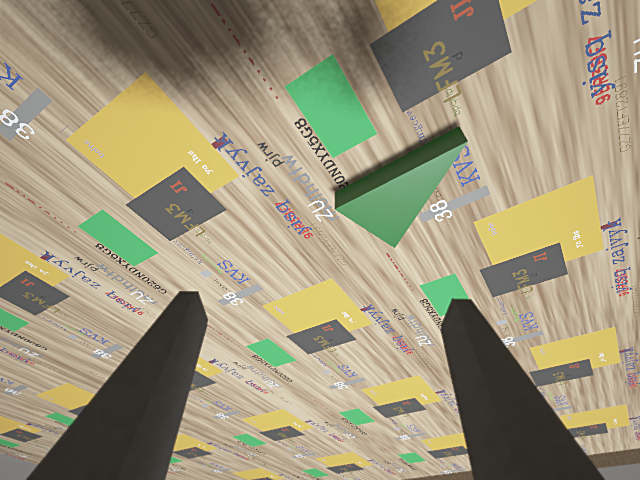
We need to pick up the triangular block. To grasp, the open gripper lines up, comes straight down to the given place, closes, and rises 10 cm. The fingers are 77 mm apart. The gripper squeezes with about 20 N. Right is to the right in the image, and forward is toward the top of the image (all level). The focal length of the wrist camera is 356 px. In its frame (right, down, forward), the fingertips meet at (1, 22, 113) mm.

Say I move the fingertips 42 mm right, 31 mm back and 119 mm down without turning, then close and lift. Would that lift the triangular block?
Yes.
